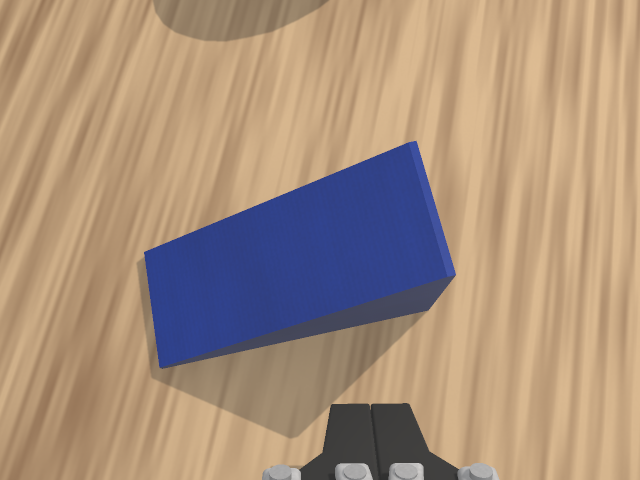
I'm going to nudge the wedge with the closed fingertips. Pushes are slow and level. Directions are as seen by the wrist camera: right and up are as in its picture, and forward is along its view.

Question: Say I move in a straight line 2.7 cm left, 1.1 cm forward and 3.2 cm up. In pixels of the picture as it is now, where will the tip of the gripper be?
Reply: [267, 290]

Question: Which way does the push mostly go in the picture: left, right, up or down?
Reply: up

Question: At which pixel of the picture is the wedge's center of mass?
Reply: [321, 261]

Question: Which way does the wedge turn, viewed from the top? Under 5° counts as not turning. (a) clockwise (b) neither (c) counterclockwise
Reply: a
